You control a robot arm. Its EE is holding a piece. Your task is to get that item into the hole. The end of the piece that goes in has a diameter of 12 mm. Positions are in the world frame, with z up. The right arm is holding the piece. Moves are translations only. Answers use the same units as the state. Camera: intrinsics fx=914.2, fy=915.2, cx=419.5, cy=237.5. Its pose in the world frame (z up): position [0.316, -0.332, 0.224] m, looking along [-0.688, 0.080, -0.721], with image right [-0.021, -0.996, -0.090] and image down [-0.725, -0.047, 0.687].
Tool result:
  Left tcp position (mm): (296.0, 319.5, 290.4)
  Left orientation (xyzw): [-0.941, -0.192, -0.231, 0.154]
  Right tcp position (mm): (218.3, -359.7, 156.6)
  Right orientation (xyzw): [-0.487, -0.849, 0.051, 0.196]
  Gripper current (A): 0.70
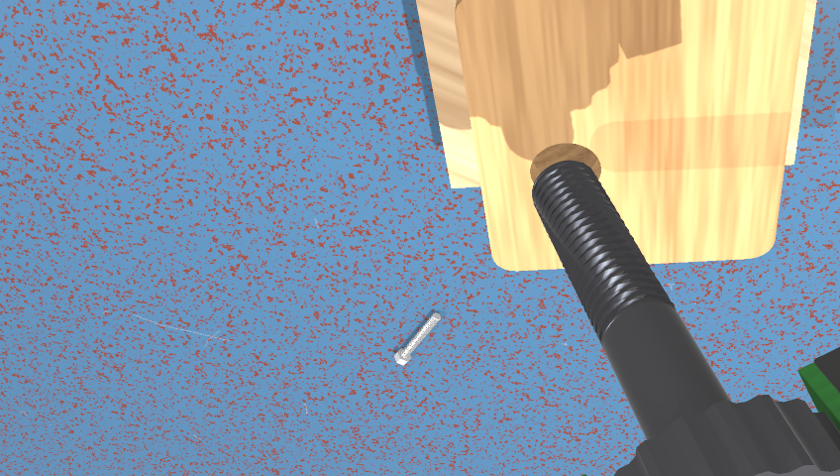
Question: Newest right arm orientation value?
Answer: [-0.487, -0.849, 0.051, 0.196]
